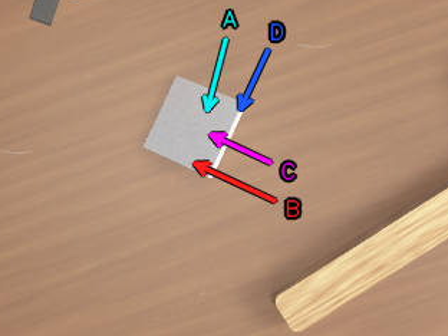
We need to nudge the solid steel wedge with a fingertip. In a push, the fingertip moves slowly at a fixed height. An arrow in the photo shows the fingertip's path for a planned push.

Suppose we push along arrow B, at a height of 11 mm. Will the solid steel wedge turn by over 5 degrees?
Yes.

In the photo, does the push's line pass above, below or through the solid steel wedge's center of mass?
Below it

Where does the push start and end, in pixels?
From (274, 200) to (195, 164)
